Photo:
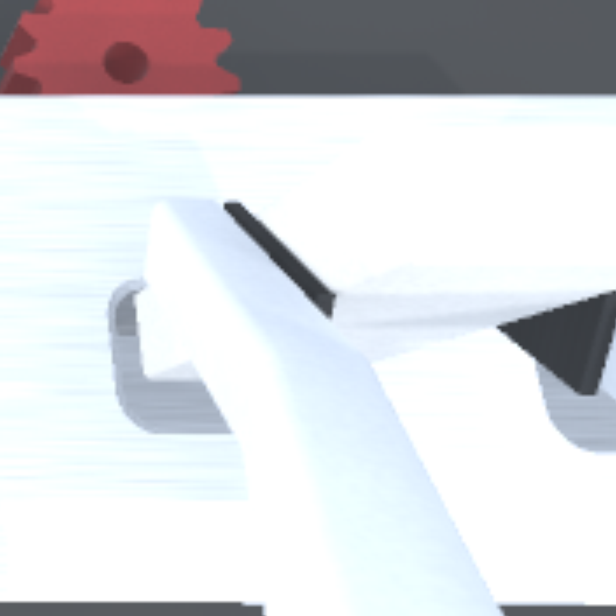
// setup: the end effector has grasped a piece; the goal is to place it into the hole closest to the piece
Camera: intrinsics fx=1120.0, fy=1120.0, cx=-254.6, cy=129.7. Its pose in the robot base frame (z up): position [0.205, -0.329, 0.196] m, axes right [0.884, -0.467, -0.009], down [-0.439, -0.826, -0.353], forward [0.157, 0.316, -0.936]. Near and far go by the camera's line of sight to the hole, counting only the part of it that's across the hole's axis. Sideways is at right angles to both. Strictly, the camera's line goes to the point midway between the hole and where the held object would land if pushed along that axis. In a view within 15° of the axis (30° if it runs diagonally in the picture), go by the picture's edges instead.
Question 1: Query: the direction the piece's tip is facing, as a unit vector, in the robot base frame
[0.00, 0.00, -1.00]
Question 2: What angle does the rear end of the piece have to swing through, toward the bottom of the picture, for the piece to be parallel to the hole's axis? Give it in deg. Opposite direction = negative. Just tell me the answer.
0
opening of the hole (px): [235, 354]
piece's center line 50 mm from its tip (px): [460, 229]
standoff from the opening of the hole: 0.0027 m
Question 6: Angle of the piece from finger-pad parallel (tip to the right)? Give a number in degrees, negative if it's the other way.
0
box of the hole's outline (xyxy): [114, 287, 360, 423]
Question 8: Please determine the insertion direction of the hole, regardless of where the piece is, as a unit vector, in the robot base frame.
[0.00, 0.00, -1.00]
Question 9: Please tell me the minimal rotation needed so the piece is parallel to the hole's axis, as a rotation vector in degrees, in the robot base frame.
[0, 0, 0]
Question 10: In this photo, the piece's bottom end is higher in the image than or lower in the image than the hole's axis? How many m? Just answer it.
higher, 0.0024 m
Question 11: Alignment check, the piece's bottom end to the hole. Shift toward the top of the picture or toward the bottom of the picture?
down
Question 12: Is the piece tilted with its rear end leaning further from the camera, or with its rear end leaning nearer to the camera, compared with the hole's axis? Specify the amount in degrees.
0 deg
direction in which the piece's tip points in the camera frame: [0.01, 0.35, 0.94]
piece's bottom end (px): [227, 335]
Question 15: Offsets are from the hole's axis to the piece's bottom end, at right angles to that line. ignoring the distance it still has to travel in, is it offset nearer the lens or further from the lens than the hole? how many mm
nearer the lens, 0.9 mm
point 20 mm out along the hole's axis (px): [307, 324]
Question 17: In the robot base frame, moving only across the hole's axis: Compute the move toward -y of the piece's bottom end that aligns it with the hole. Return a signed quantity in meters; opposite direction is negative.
+0.0025
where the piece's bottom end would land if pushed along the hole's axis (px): [219, 339]
